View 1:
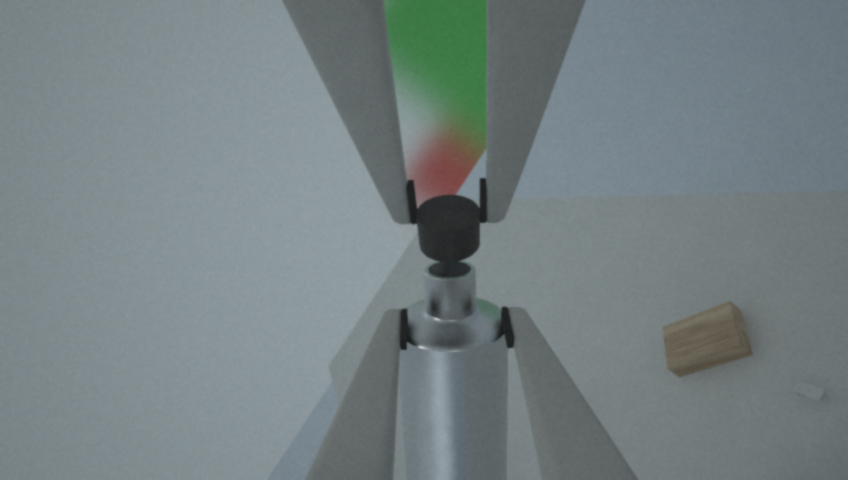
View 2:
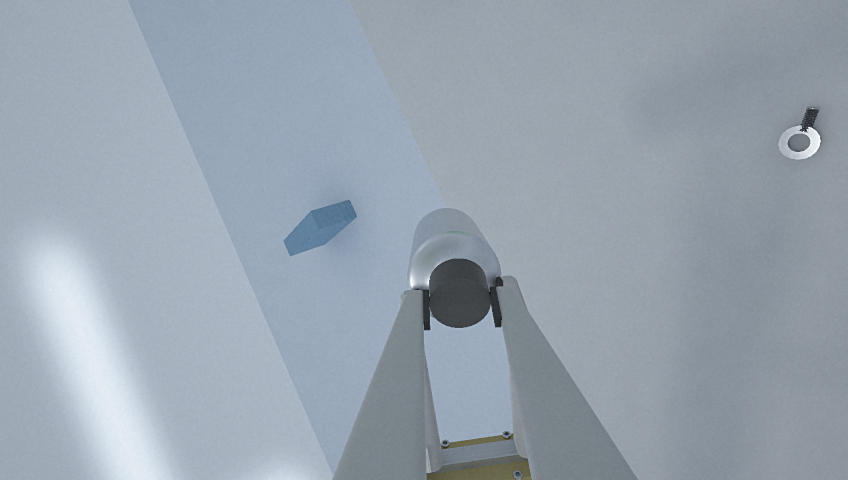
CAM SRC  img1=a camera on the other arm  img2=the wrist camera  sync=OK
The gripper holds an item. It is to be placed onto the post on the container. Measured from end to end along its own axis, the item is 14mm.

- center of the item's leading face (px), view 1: (449,243)
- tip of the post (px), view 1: (449,269)
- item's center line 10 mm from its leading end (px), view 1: (448,220)
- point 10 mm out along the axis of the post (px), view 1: (448,242)
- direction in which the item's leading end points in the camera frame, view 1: [0.08, 0.79, 0.61]
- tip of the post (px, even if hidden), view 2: (457,290)
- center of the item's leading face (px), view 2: (457,282)
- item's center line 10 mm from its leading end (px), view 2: (459,297)
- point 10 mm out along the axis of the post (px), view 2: (458,298)
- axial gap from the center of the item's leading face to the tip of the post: 8 mm
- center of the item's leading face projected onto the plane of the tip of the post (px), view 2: (456,277)
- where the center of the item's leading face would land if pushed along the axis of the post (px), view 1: (450,262)
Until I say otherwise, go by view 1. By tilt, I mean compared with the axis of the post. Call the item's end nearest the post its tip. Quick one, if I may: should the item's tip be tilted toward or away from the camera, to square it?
Toward
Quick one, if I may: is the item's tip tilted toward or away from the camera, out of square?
Away
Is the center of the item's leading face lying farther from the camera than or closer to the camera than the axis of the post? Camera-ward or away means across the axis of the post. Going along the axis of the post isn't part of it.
farther
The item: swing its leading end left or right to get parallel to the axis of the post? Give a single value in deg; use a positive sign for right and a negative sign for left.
-1
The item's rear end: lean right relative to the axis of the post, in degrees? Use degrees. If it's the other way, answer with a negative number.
-1
